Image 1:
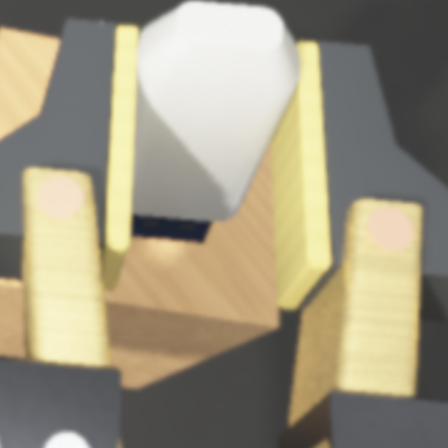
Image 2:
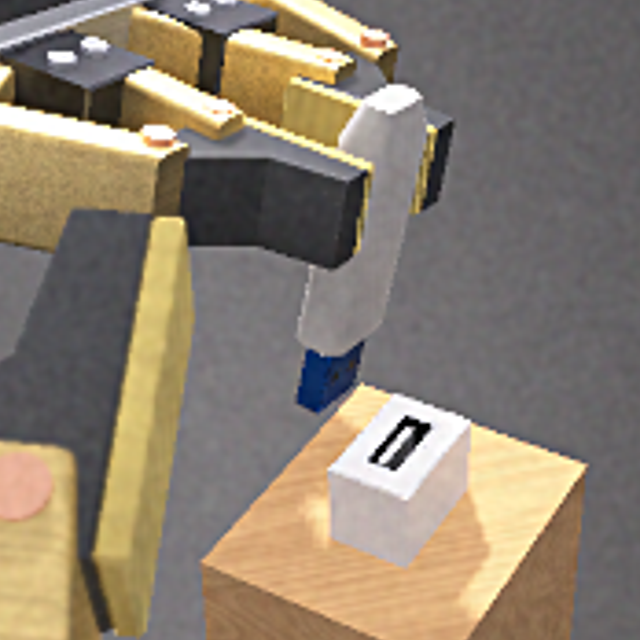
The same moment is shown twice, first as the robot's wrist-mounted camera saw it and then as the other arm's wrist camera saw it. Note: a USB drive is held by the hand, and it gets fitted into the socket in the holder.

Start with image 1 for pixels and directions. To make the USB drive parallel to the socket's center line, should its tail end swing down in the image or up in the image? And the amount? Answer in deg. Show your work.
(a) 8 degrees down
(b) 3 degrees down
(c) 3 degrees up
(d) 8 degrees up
Tip at [163, 226]
50 mm back along its center line: [225, 38]
If it were straight, that would be at [319, 101]
The difference has a component of 59.9 px up in the image
At about 8.68 px/mm, that's 59.9 / 8.68 = 6.9 mm
Its tail end leans asin(6.9 / 50) = 8° that way, so its tip points down in the image
=> a
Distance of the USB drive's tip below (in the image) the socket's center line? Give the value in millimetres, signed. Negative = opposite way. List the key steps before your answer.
Tip at [163, 226], socket at [163, 143]
Gap along the axis ≈ 3.6 mm
Pushed straight in, it lands at [155, 232]
Its miss has a component of 90.4 px down in the image
Scale that way ≈ 6.37 px/mm
Offset = 90.4 / 6.37 = 14.2 mm
=> 14.2
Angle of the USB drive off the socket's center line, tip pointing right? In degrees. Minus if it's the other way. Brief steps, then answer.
Tip at [163, 226]
50 mm back along its center line: [225, 38]
If it were straight, that would be at [319, 101]
The difference has a component of 82.8 px left
At about 8.79 px/mm, that's 82.8 / 8.79 = 9.4 mm
Its tail end leans asin(9.4 / 50) = 11° that way, so its tip points right
=> 11
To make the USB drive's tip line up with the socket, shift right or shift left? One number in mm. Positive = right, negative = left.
2.1
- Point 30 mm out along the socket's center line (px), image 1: [238, 67]
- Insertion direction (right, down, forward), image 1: [-0.22, 0.44, 0.87]
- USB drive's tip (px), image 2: [324, 394]
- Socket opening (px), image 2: [400, 443]
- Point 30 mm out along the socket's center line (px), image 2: [403, 289]
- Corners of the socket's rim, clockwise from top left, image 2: [405, 415], [434, 425], [396, 472], [366, 461]
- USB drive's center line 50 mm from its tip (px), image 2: [389, 113]
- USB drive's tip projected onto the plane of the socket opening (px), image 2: [325, 411]
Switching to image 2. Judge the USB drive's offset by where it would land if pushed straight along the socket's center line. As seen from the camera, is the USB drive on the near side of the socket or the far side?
far
